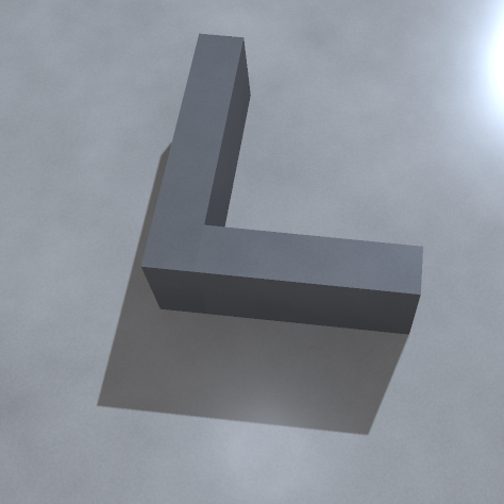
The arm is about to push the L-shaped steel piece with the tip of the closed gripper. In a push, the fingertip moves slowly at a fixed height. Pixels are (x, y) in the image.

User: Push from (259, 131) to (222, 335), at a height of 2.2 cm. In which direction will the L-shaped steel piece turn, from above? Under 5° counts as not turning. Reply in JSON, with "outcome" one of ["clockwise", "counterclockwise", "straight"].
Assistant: {"outcome": "straight"}
